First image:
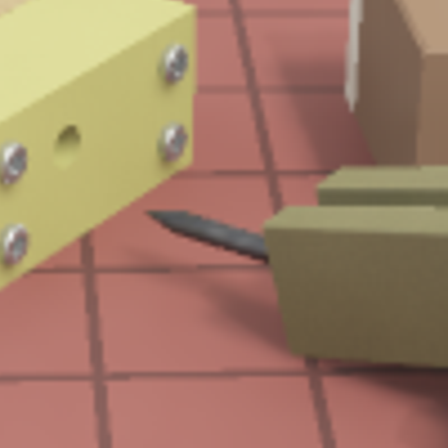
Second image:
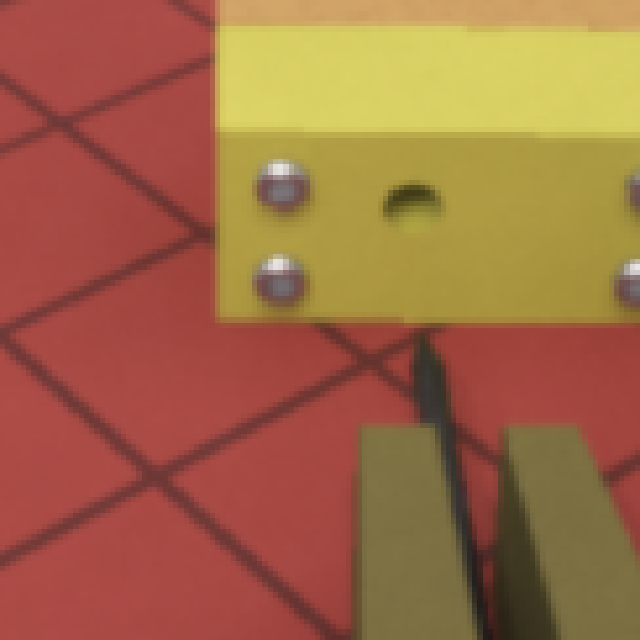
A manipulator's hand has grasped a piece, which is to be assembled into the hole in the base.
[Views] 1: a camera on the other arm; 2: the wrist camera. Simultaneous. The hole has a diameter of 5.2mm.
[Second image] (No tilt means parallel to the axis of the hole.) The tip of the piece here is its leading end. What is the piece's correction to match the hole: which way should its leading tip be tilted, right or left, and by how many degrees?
Right, 2 degrees
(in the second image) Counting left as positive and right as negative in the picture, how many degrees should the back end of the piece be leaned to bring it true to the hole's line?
2°
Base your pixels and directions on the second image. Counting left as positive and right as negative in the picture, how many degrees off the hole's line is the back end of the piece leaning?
-2°
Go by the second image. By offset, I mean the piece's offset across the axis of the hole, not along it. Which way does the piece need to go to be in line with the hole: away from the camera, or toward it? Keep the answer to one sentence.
It needs to go toward the camera.
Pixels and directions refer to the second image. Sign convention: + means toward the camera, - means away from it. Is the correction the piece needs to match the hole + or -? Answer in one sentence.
The correction is +.
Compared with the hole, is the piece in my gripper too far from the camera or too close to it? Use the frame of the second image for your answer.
It's too far from the camera.
